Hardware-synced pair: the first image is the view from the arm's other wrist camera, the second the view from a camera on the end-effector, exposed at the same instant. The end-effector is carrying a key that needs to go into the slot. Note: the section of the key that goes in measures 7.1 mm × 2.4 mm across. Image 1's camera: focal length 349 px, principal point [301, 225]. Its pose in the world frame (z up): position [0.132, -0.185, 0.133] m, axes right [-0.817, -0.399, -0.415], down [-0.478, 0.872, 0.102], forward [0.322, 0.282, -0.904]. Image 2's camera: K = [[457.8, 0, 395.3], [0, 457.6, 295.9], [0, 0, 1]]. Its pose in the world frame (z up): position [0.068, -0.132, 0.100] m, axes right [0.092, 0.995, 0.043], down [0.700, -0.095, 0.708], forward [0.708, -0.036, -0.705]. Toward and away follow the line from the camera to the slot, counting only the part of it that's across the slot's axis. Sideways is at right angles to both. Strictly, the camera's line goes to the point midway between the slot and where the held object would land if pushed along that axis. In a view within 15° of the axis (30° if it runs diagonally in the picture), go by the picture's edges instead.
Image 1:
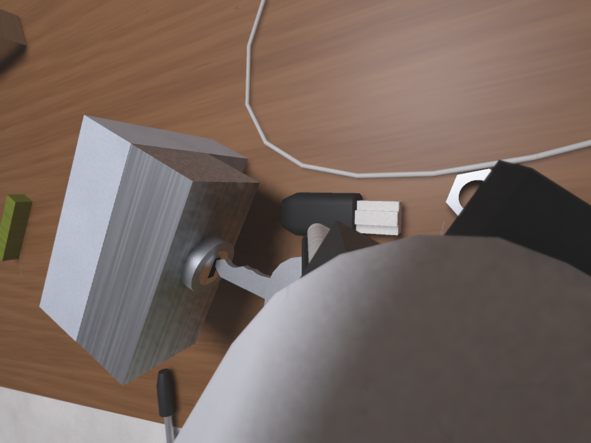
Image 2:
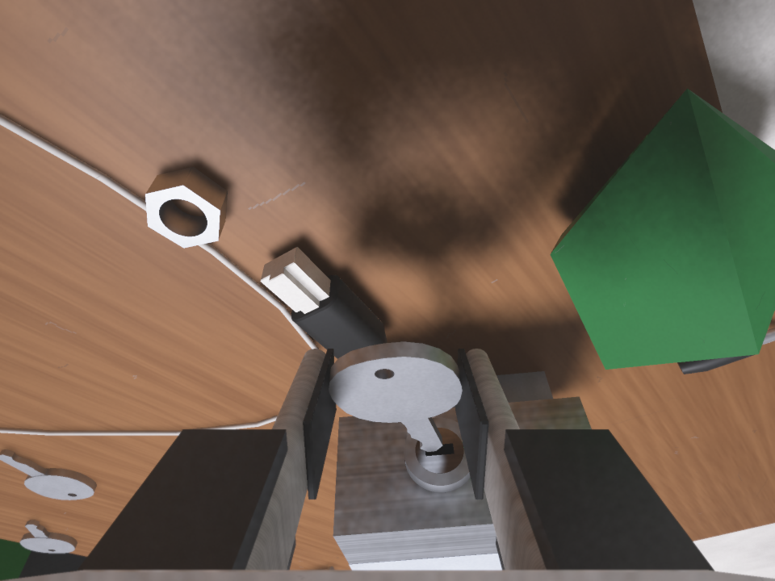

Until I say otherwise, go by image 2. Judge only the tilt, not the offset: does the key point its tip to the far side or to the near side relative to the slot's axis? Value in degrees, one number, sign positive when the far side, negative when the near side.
4
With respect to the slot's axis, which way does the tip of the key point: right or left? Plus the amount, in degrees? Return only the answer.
right, 11°
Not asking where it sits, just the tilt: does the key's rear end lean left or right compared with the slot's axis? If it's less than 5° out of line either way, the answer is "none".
left
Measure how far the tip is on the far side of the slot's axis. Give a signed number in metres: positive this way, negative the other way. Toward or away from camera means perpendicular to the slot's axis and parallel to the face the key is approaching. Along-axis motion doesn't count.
0.0006
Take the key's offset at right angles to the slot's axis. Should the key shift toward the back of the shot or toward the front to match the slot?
Toward the front
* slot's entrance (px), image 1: [213, 267]
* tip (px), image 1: [218, 262]
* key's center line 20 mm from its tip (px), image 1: [267, 286]
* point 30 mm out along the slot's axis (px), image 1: [287, 319]
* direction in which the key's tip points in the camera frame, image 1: [-0.85, -0.31, 0.43]
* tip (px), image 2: [431, 447]
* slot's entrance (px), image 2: [439, 449]
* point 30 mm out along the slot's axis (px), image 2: [436, 388]
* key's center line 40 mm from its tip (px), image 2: [389, 374]
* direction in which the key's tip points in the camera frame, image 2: [0.28, 0.62, 0.73]
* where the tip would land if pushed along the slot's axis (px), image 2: [431, 447]
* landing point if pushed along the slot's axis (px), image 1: [217, 262]
